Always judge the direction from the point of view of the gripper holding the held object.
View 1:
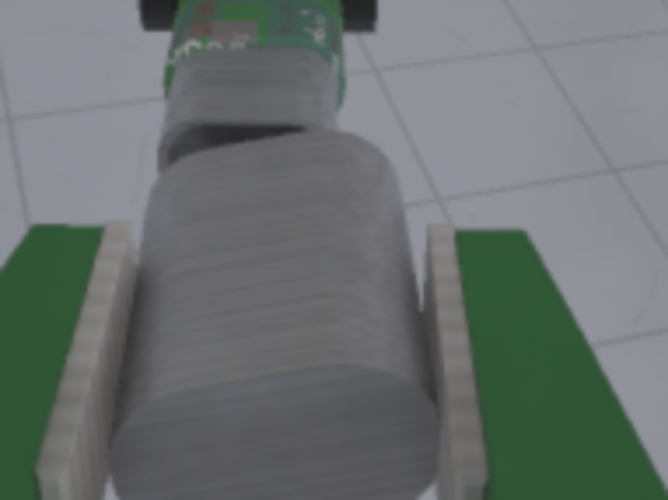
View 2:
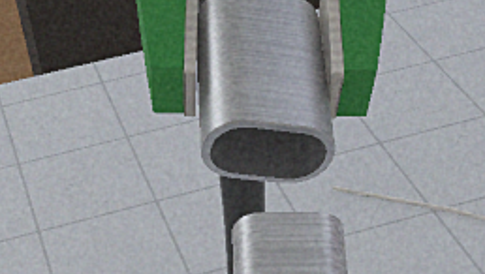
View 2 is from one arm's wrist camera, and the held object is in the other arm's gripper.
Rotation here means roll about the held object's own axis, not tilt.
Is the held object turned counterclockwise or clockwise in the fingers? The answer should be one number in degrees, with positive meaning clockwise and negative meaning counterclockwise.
-11.2

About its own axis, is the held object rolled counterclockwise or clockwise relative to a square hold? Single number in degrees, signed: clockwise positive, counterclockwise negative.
-11.2
